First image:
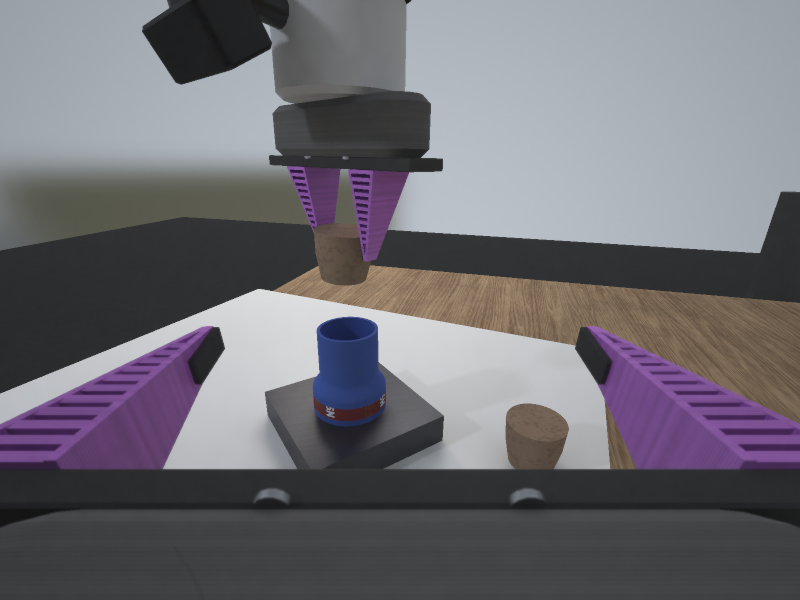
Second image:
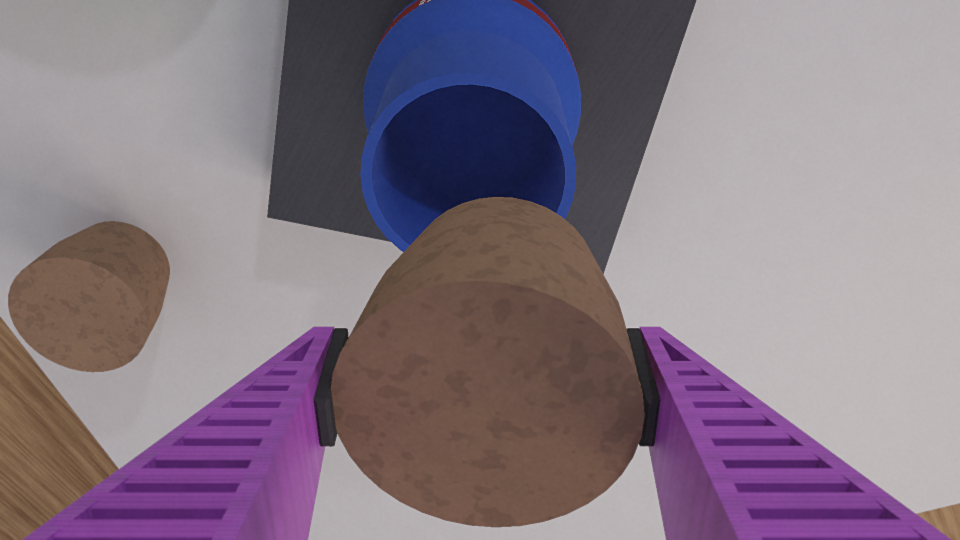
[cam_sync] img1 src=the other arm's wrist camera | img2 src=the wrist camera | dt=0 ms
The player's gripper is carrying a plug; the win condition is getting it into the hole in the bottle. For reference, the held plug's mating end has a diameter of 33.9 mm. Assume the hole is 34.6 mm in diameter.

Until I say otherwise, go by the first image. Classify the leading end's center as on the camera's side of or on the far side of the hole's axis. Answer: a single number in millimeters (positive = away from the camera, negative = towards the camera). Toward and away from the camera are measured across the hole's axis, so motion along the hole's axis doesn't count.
+6.1

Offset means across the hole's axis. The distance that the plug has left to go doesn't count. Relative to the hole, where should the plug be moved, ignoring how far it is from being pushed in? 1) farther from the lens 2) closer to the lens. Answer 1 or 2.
2

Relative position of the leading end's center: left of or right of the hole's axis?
Left

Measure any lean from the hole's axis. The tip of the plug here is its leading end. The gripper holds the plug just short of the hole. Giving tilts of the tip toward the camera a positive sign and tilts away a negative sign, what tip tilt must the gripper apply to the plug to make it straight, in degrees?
+3°

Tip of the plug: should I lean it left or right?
Right.

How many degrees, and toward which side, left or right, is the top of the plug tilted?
3 degrees, right
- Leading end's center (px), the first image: (343, 277)
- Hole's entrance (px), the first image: (347, 328)
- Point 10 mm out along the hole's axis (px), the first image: (347, 313)
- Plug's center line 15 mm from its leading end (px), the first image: (344, 254)
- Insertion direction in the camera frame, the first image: [-0.01, 0.94, 0.35]
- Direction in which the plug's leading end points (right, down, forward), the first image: [-0.08, 0.92, 0.39]
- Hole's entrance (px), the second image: (468, 179)
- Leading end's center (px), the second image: (501, 283)
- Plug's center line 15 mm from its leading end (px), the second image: (494, 342)
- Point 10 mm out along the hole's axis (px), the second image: (467, 202)
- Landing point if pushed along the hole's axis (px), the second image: (499, 194)
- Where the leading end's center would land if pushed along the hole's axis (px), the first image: (345, 324)
